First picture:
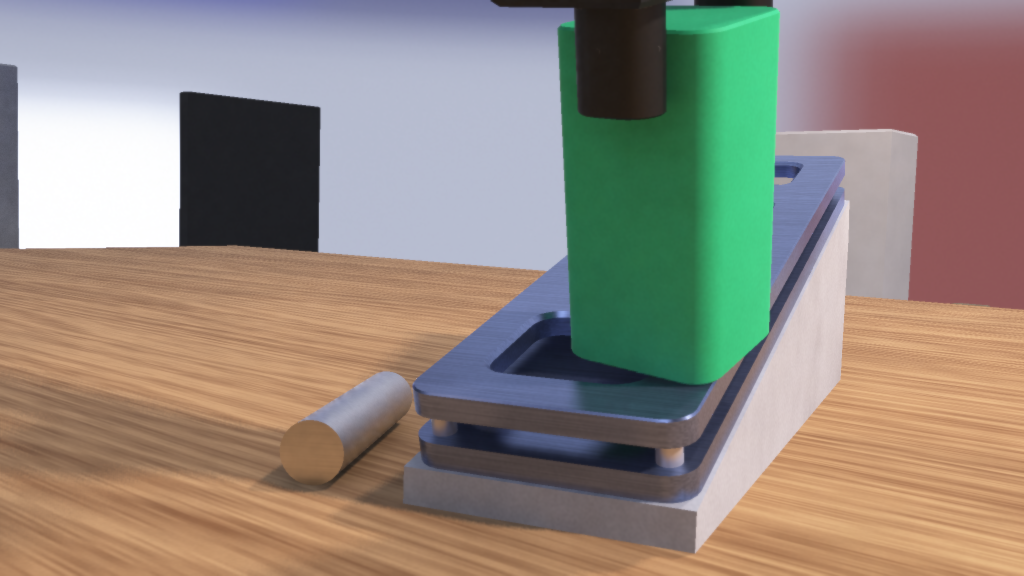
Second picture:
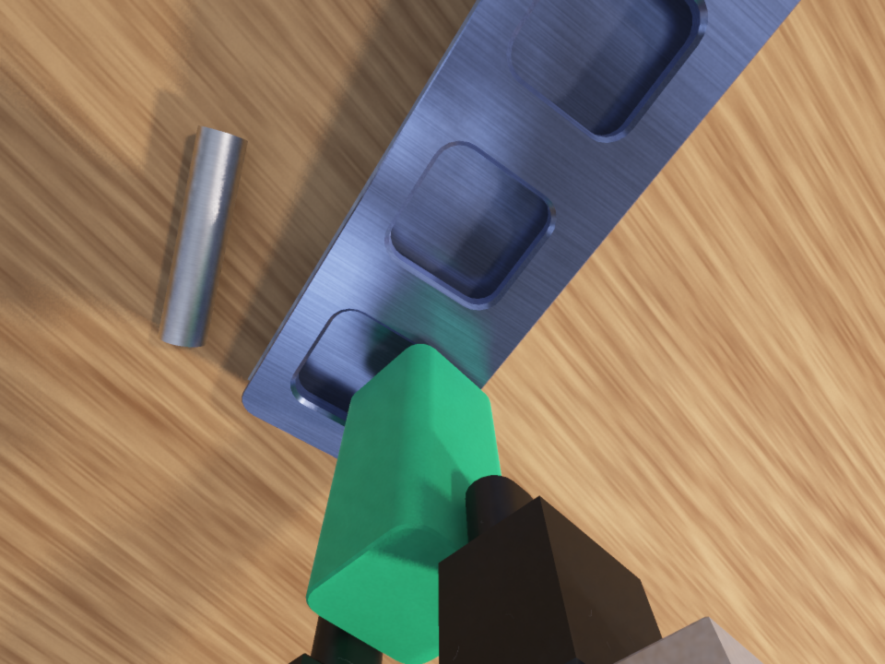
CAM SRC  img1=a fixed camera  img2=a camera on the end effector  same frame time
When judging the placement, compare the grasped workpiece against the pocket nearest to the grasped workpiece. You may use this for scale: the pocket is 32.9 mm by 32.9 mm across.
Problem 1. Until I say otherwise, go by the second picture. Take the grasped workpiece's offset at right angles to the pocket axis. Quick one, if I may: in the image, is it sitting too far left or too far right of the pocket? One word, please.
right
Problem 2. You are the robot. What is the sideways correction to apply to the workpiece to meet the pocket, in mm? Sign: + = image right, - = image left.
-17 mm
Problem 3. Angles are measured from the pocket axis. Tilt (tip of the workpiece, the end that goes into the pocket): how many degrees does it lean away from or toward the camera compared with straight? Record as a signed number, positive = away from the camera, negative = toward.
-3°
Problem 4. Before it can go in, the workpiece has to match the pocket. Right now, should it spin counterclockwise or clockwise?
counterclockwise
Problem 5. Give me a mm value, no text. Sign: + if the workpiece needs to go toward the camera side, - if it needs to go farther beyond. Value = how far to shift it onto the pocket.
5
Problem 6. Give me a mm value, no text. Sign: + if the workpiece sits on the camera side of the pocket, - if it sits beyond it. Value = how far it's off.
-5
